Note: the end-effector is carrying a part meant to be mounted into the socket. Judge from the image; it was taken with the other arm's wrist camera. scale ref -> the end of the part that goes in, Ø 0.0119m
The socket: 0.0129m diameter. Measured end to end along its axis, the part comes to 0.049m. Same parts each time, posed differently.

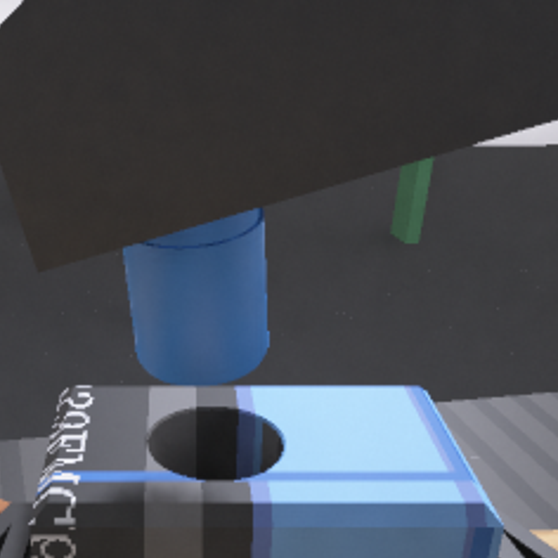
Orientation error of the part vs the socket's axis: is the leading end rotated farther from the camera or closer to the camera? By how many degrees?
farther, 6.9 deg
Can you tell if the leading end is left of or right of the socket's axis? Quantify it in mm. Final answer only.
left, 1.4 mm
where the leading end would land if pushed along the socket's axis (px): [200, 437]
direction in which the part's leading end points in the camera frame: [0.09, 0.84, 0.54]

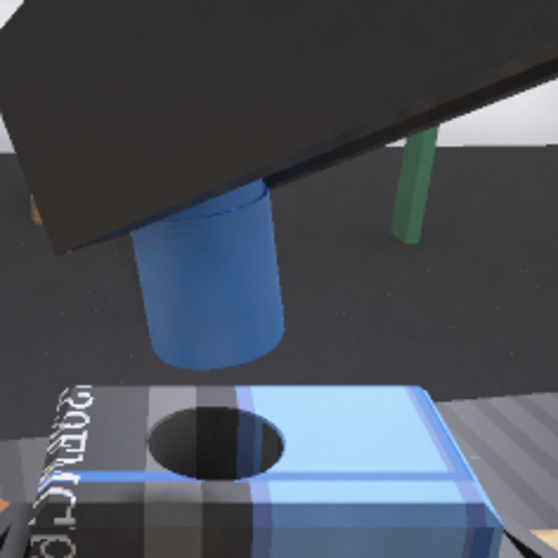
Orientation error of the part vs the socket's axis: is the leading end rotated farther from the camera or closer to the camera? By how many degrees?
closer, 0.6 deg
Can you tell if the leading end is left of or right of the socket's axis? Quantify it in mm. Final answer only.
0.0 mm
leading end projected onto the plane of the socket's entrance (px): [215, 440]
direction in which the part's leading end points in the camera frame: [0.16, 0.90, 0.41]

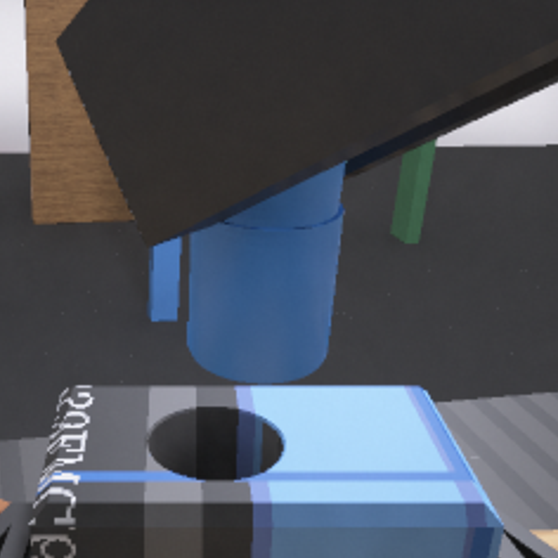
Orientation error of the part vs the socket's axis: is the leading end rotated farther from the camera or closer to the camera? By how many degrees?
farther, 2.5 deg
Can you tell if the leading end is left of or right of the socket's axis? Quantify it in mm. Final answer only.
right, 3.4 mm
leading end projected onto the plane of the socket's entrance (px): [251, 457]
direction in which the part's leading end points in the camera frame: [-0.01, 0.88, 0.48]

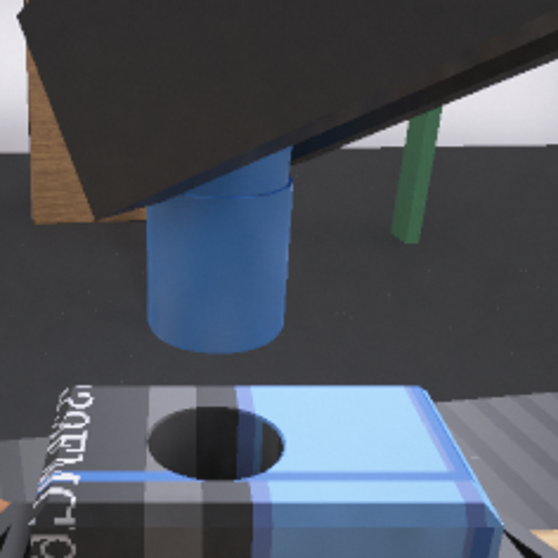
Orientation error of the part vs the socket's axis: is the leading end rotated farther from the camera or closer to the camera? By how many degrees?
farther, 0.1 deg
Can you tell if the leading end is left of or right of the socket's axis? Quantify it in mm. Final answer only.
left, 0.3 mm
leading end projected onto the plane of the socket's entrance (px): [212, 442]
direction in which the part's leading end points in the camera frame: [0.00, 0.90, 0.44]

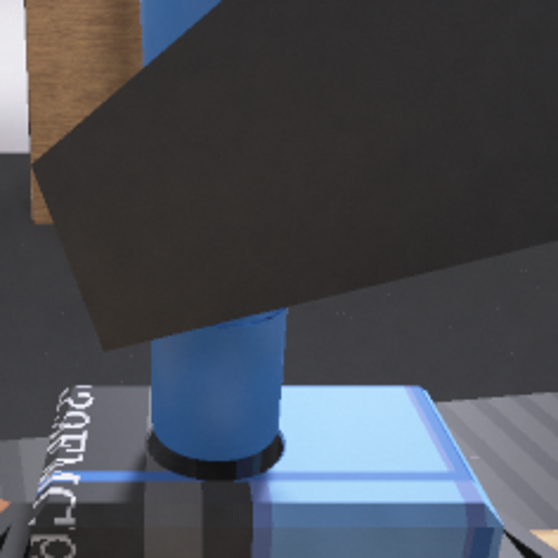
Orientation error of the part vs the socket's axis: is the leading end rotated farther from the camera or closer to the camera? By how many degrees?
farther, 0.2 deg
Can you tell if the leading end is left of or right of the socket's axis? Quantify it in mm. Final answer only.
left, 0.1 mm
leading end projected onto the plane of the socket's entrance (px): [214, 440]
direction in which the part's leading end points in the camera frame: [0.00, 0.90, 0.44]

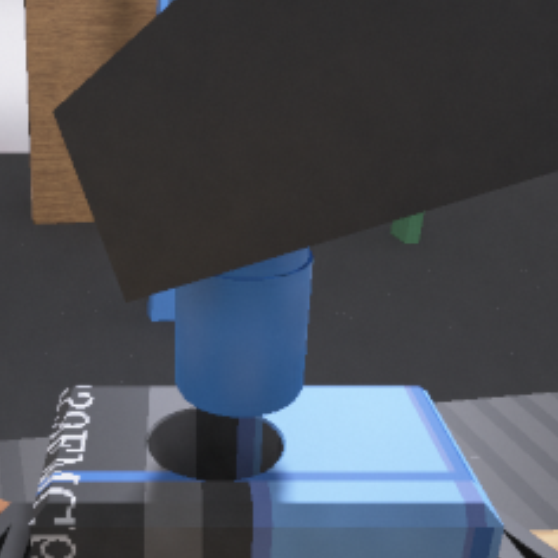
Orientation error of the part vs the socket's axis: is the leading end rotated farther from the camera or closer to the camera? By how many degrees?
farther, 1.8 deg
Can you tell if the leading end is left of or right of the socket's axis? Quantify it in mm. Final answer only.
right, 2.0 mm
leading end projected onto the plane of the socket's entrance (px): [236, 433]
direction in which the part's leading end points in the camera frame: [0.01, 0.89, 0.47]

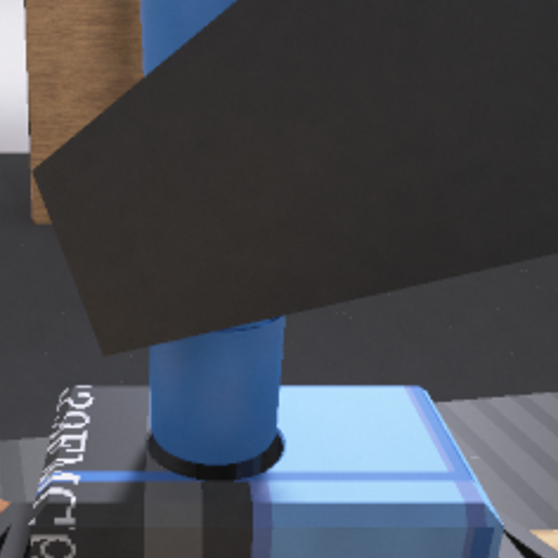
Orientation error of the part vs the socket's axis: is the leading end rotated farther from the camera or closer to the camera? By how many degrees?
farther, 0.2 deg
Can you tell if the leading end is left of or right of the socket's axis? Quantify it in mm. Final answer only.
left, 0.2 mm
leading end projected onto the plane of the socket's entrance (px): [213, 438]
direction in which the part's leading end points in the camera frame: [-0.01, 0.90, 0.44]

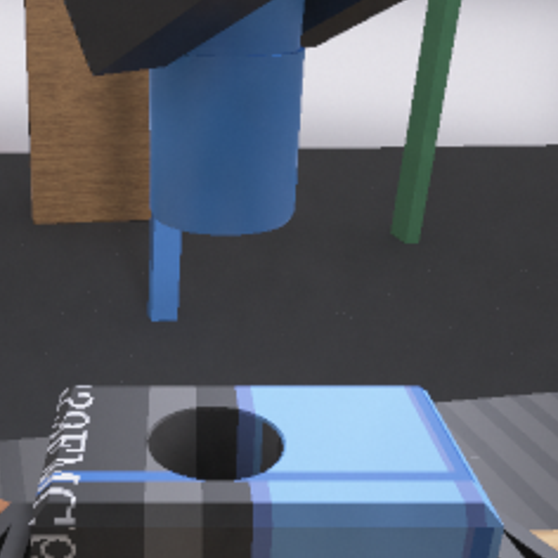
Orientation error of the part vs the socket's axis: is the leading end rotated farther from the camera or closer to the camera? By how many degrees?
0.0 deg
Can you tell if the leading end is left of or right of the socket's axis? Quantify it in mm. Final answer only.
0.0 mm
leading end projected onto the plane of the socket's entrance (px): [215, 440]
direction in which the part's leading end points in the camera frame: [0.00, 0.90, 0.44]
